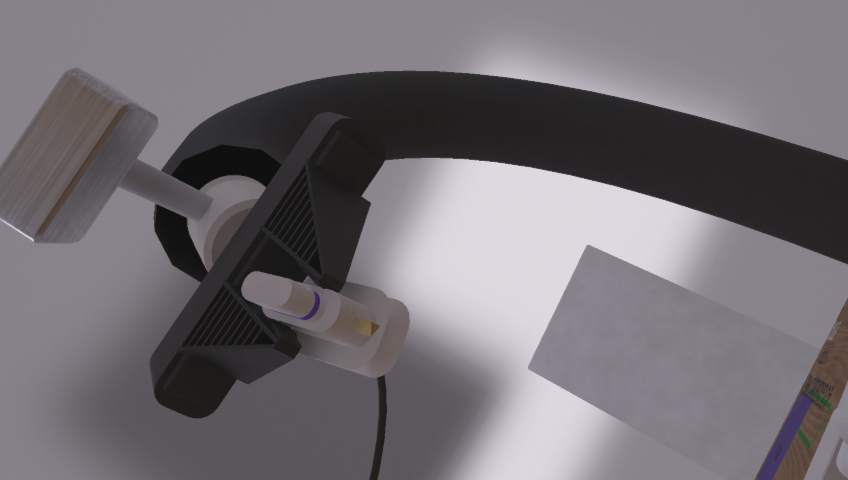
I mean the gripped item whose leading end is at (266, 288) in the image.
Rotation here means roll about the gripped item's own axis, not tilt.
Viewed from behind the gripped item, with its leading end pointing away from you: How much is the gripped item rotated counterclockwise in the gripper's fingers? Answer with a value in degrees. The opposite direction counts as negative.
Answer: -18.5

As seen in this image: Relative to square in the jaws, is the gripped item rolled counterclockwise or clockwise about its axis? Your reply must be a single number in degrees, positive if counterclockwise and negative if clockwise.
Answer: 18.5

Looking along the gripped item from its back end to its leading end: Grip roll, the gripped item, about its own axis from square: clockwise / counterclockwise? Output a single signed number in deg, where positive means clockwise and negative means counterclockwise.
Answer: 18.5
